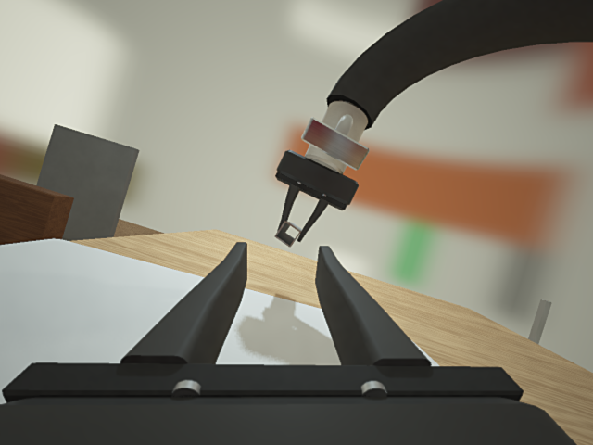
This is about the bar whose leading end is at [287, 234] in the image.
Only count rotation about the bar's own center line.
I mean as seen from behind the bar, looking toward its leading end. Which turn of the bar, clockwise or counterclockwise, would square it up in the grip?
clockwise

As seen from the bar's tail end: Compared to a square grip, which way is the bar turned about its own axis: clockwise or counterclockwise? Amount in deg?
counterclockwise, 9°

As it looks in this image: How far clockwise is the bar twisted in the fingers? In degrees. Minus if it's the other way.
9
